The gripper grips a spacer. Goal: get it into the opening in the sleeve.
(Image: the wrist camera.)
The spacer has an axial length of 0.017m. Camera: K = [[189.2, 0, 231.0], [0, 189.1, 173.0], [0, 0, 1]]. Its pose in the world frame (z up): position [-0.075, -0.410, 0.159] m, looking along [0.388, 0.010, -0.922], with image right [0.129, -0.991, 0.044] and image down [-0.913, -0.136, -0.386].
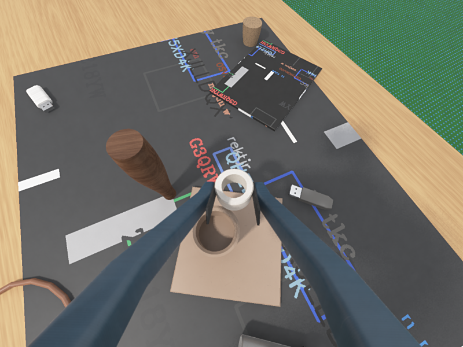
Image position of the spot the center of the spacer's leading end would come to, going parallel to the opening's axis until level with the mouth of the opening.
(234, 194)

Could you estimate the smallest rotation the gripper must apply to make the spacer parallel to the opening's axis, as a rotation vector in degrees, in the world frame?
[4, -1, 0]

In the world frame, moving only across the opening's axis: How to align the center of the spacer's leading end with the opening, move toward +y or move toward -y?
+y

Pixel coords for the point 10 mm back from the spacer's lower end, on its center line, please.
(234, 188)

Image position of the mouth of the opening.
(215, 230)

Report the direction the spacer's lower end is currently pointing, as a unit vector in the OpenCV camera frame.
[0.02, 0.42, 0.91]

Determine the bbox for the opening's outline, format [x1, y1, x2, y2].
[195, 210, 235, 251]

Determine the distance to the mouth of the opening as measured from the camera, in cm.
14.8 cm

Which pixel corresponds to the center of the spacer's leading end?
(234, 193)

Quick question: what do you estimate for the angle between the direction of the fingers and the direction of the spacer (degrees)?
43

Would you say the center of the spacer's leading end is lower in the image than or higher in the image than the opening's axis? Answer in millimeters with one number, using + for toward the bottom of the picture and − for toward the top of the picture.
-28.1

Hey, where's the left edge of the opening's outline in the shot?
(195, 230)

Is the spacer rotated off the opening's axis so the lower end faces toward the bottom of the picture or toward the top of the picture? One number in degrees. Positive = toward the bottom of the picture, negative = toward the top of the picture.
2

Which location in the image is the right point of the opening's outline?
(235, 230)

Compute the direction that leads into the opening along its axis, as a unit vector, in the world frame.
[0.00, 0.00, -1.00]

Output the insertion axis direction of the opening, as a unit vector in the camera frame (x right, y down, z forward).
[-0.04, 0.39, 0.92]

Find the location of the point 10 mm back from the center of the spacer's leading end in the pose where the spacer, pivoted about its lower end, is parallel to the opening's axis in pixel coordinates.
(235, 189)

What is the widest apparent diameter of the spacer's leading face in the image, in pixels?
35

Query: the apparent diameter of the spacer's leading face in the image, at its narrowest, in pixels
33
